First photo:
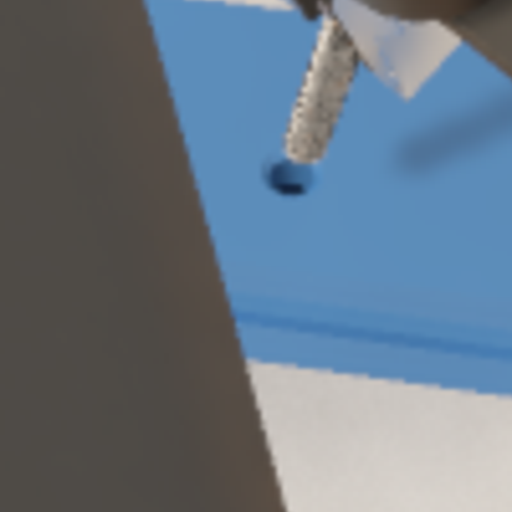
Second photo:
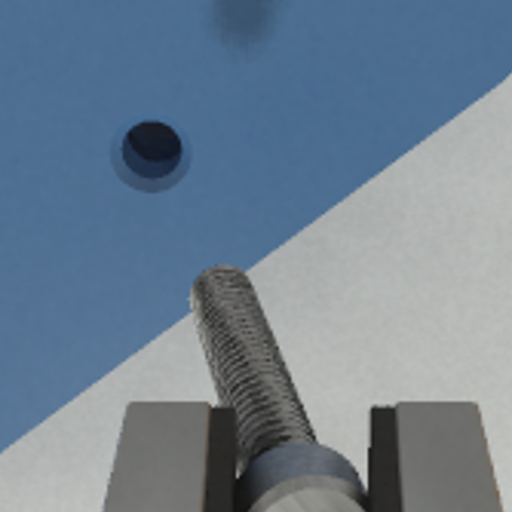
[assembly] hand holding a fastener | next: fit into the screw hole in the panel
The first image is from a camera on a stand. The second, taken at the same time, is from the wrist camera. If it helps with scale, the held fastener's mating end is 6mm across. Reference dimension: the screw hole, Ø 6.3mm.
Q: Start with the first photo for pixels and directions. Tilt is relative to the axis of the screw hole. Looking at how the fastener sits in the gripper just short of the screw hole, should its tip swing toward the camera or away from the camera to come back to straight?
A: Its tip should swing 7° toward the camera.
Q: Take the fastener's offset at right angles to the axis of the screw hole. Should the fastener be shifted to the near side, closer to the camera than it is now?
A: No
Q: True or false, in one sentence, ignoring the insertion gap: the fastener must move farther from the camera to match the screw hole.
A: True, it must move farther from the camera.
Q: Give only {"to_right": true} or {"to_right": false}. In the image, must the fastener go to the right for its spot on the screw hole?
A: {"to_right": false}
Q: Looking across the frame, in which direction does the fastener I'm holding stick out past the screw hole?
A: To the right.
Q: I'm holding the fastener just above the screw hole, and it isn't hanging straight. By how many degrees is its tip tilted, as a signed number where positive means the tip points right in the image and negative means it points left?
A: -9°
